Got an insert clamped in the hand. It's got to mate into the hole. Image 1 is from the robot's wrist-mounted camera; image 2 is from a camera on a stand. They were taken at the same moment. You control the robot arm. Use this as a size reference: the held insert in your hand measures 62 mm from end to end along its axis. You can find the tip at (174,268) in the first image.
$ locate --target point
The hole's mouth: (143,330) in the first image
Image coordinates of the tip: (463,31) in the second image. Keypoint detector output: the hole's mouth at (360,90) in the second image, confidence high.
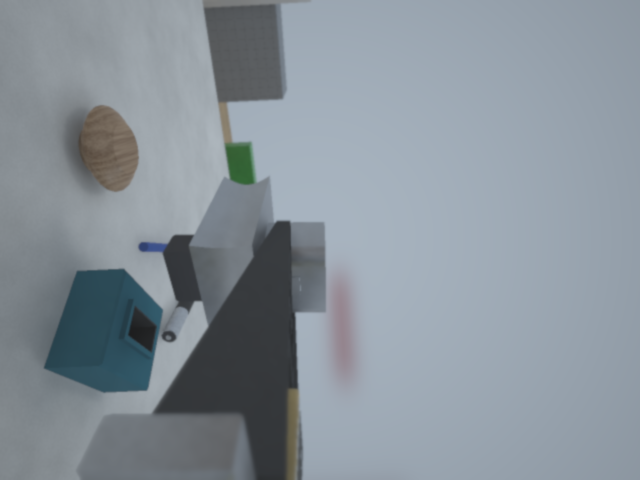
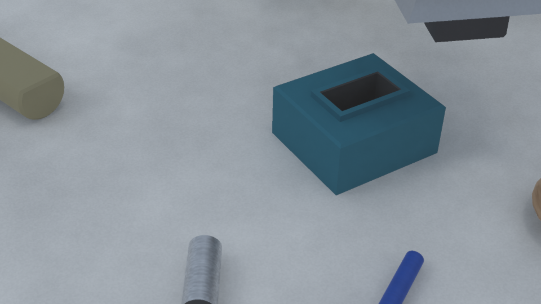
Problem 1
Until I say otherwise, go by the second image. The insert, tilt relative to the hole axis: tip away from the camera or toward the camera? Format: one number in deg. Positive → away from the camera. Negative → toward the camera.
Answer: -1.0
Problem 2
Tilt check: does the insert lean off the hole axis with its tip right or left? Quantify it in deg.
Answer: 1.8° right
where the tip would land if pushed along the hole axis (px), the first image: (120,270)
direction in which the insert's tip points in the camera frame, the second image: [0.01, 0.79, 0.61]
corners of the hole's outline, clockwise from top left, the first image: (135,306), (156,326), (151,352), (128,334)
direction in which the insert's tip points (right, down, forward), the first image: [-1.00, 0.01, 0.02]
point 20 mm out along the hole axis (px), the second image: (365,42)
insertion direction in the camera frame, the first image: [-1.00, 0.05, 0.01]
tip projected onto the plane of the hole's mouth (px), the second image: (453,85)
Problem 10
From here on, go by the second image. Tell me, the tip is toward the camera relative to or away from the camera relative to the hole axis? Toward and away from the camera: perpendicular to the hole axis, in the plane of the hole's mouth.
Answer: away
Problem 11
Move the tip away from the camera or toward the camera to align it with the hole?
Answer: toward
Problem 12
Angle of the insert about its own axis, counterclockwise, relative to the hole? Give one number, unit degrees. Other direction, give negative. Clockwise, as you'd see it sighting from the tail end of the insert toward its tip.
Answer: -24.5
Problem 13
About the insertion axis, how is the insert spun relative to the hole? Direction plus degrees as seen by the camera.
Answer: CW 24.5°
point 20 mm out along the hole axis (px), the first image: (186,328)
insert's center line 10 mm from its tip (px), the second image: (468,5)
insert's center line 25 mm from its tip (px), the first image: (234,267)
